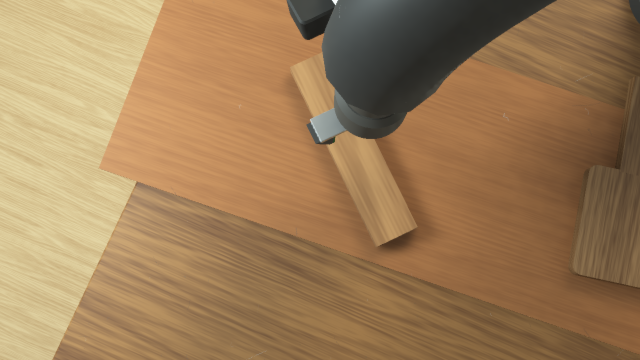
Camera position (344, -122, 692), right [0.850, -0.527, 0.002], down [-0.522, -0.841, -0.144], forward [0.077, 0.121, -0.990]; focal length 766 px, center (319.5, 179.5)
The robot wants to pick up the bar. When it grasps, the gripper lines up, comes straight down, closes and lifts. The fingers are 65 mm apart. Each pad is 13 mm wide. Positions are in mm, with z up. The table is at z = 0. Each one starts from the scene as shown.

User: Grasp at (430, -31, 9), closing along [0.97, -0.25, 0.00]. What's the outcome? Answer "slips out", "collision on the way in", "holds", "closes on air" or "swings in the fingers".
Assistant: holds

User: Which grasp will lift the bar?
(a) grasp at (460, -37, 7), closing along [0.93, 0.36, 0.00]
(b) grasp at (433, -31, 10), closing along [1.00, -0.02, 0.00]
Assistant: (b)

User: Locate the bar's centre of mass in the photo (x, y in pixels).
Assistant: (352, 147)

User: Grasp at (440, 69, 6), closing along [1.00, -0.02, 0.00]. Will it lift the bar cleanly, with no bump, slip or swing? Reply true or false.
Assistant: false

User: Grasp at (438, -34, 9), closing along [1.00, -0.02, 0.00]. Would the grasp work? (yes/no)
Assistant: yes

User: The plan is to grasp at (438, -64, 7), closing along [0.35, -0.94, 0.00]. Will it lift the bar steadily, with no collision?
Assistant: No.

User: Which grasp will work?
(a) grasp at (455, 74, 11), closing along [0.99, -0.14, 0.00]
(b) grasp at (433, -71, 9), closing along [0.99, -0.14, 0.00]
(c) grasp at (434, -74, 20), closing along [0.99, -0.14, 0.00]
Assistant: (b)

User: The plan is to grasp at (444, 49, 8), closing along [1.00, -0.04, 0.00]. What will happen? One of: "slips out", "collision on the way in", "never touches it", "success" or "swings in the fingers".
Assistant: success

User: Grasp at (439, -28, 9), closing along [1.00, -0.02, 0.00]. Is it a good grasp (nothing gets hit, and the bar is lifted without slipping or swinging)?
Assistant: Yes.
